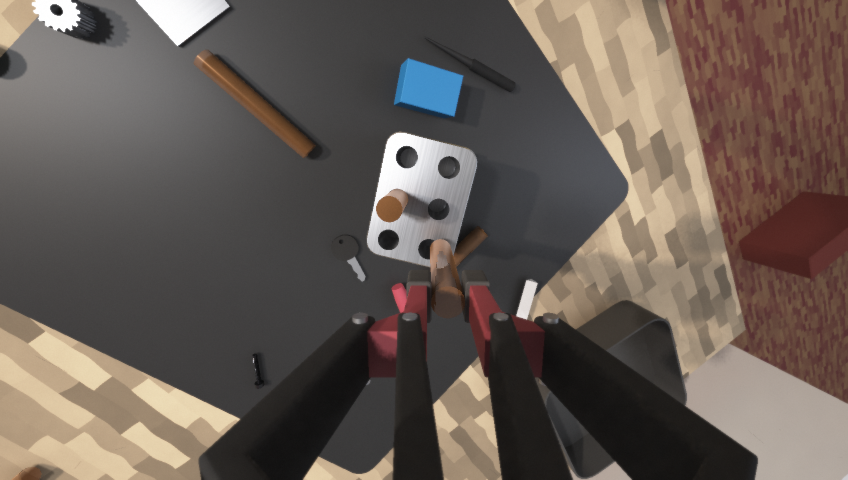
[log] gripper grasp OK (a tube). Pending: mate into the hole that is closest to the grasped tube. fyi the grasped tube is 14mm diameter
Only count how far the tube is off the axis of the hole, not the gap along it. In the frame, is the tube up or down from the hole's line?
It's up from the line in the frame.

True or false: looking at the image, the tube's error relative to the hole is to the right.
True

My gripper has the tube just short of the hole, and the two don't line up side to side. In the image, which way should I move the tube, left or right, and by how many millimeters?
Left, 7.7 mm
